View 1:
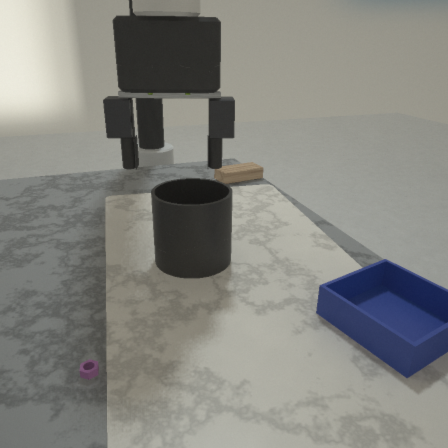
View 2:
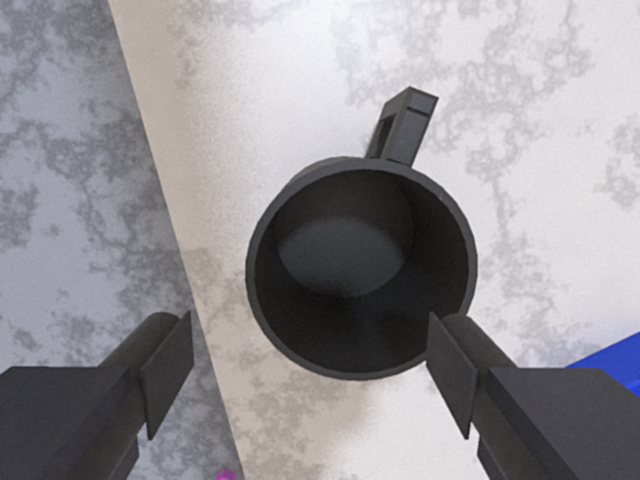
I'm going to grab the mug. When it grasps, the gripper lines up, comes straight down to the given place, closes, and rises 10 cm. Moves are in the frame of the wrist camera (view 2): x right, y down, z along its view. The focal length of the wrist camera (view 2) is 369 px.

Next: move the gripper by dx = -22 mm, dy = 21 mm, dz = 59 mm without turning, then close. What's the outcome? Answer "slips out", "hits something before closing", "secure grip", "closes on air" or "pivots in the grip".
hits something before closing
